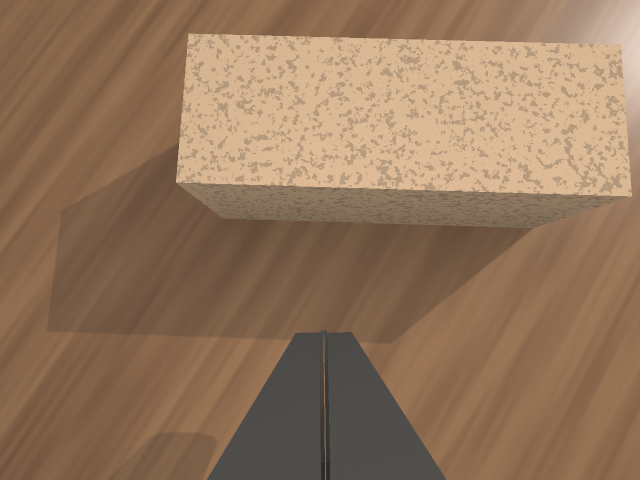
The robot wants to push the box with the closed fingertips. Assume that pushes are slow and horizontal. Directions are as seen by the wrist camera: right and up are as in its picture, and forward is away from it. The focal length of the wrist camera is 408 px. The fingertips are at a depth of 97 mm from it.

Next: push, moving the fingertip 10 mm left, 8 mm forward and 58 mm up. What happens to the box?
It slides, and turns clockwise by about 25° (seen from above).
